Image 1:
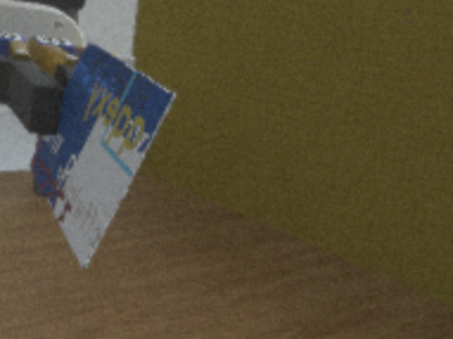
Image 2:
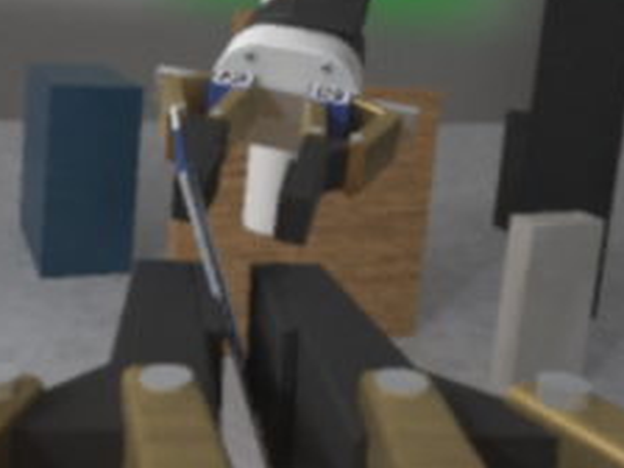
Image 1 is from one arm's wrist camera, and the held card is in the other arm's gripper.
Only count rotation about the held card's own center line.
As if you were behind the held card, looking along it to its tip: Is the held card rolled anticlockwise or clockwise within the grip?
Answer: anticlockwise
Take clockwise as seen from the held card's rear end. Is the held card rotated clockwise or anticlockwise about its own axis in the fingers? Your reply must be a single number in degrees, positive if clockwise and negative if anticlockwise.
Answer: -18
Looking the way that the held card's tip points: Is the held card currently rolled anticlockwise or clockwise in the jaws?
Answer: anticlockwise
